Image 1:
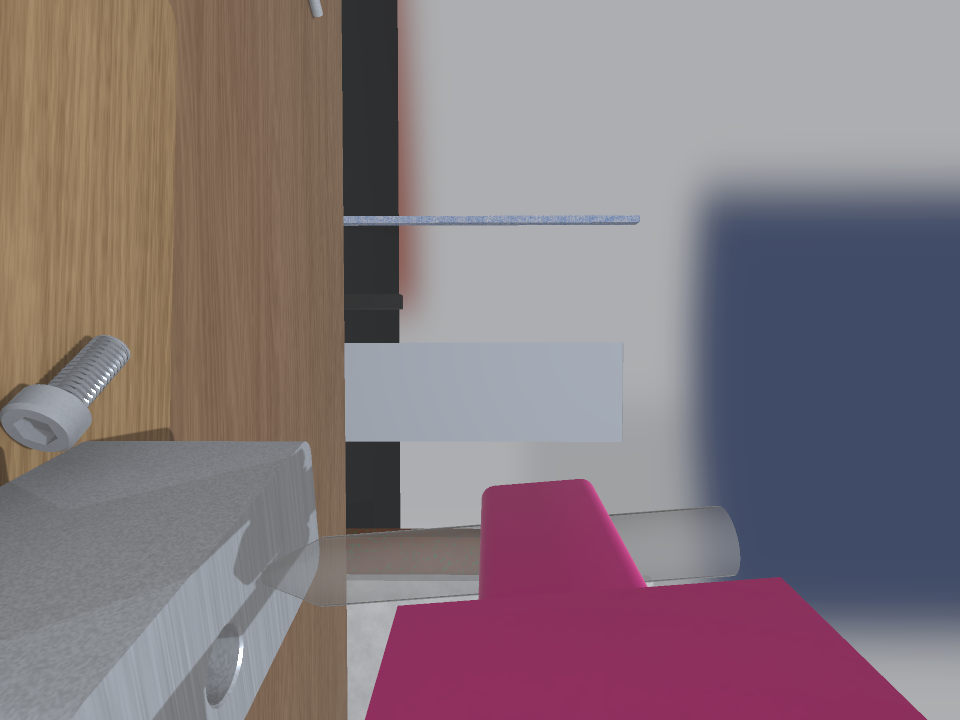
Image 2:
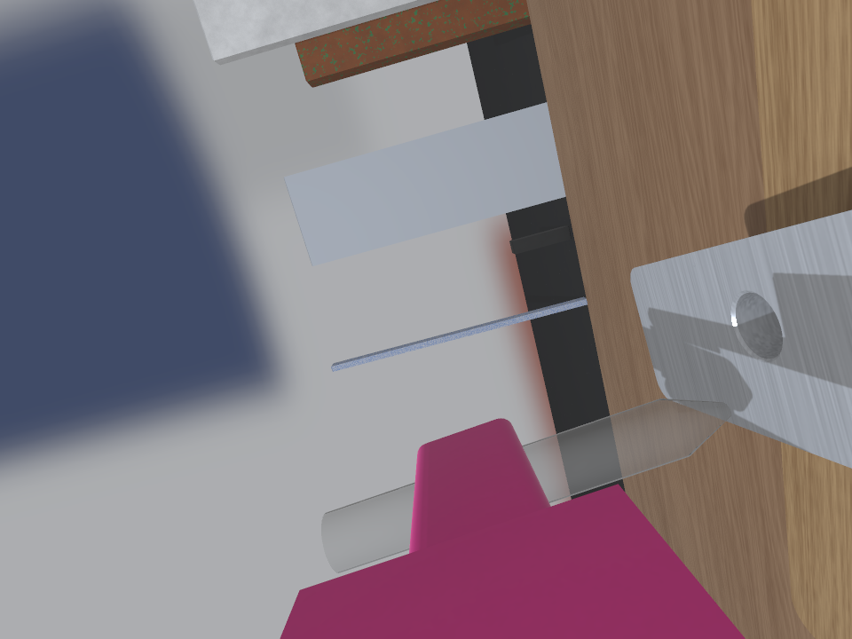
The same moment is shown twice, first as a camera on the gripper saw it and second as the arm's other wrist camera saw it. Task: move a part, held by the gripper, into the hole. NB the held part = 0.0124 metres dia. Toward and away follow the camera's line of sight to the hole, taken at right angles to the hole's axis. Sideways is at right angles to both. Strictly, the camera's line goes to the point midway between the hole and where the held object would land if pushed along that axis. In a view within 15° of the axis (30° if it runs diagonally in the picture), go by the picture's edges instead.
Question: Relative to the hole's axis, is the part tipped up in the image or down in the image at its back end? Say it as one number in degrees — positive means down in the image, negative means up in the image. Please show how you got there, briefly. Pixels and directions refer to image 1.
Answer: Tip at [264, 575]
50 mm back along its center line: [528, 555]
If it were straight, that would be at [529, 576]
The difference has a component of 20.4 px up in the image
At about 5.68 px/mm, that's 20.4 / 5.68 = 3.6 mm
Its back end leans asin(3.6 / 50) = 4° that way, so its tip points down in the image
=> -4
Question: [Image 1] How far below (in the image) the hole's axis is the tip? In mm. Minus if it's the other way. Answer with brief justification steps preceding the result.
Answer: Tip at [264, 575], hole at [225, 663]
Gap along the axis ≈ 7.1 mm
Pushed straight in, it lands at [227, 575]
Its miss has a component of 89.4 px up in the image
Scale that way ≈ 5.97 px/mm
Offset = 89.4 / 5.97 = 15.0 mm
=> -15.0
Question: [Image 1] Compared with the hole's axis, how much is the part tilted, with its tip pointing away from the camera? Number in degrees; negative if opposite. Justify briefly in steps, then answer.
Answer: Tip at [264, 575]
50 mm back along its center line: [528, 555]
If it were straight, that would be at [529, 576]
The difference has a component of 1.4 px towards the camera
At about 0.6 px/mm, that's 1.4 / 0.6 = 2.3 mm
Its back end leans asin(2.3 / 50) = 3° that way, so its tip points away from the camera
=> 3
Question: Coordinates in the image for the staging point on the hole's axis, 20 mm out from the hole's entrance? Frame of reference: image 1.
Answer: [331, 663]
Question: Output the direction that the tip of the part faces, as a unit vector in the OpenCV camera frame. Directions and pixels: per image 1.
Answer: [-1.00, 0.08, 0.02]
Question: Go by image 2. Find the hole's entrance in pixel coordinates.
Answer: [755, 326]
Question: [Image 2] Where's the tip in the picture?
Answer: [726, 409]
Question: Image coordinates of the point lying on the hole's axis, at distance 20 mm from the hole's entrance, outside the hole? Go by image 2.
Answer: [653, 352]
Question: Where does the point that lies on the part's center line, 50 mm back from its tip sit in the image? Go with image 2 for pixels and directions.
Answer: [495, 487]
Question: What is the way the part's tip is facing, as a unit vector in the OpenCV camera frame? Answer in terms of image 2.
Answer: [0.94, -0.34, -0.05]
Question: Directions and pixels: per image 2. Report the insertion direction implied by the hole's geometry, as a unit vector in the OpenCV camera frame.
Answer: [0.97, -0.26, -0.04]
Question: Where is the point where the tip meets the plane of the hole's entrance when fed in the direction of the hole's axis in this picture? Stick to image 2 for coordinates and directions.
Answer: [761, 400]
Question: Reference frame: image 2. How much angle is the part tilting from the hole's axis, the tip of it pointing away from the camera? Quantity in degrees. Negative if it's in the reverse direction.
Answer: -2
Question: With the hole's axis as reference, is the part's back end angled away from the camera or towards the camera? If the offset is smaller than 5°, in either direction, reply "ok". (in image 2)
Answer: ok
